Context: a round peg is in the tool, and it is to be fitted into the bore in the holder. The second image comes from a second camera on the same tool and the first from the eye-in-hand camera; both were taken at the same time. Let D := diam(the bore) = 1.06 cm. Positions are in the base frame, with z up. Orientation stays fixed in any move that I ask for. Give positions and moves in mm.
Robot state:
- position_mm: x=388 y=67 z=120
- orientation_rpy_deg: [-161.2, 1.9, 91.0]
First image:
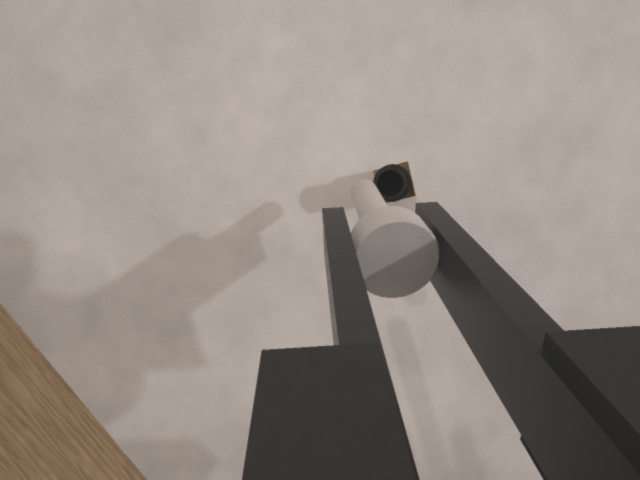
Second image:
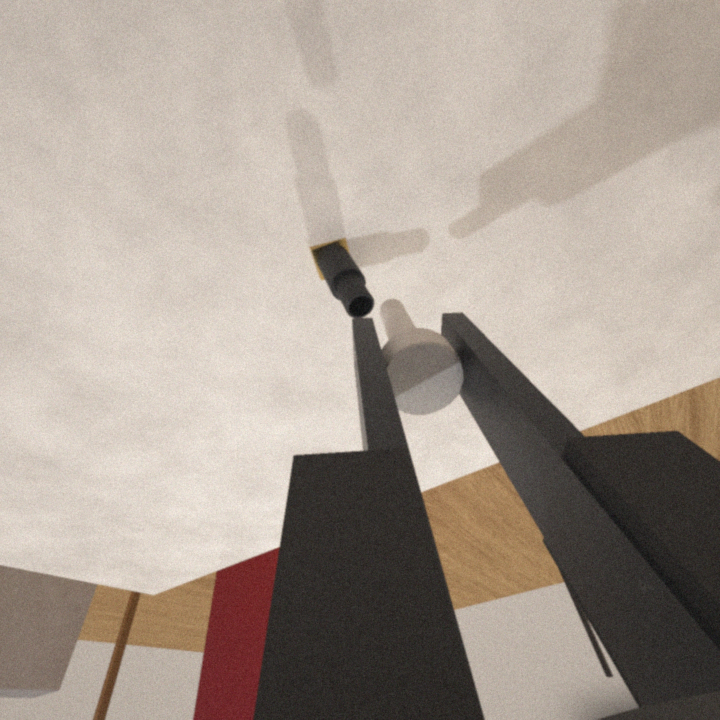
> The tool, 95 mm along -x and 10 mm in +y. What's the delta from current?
x=-95 y=10 z=0
